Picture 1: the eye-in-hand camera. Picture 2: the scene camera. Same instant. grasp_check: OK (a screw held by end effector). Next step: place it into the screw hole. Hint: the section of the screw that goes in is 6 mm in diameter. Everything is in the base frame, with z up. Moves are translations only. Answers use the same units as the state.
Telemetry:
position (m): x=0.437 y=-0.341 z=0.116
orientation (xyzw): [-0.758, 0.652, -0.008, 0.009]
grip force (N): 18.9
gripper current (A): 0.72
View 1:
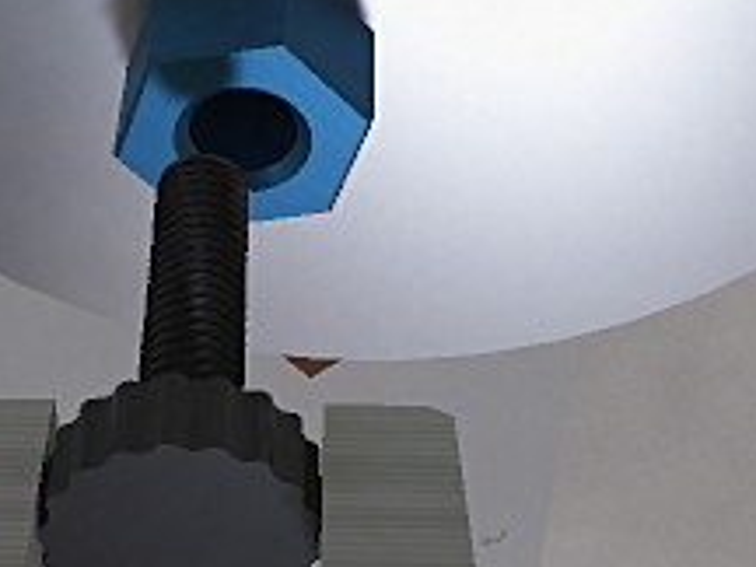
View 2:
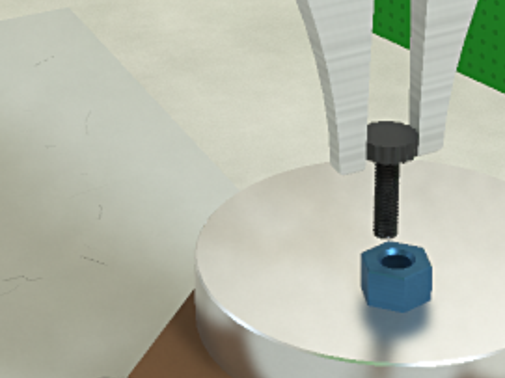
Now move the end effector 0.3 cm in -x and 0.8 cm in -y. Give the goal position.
x=0.434 y=-0.349 z=0.116
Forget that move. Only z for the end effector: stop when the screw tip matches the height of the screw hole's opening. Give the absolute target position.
x=0.437 y=-0.341 z=0.110
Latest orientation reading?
[-0.758, 0.652, -0.008, 0.009]
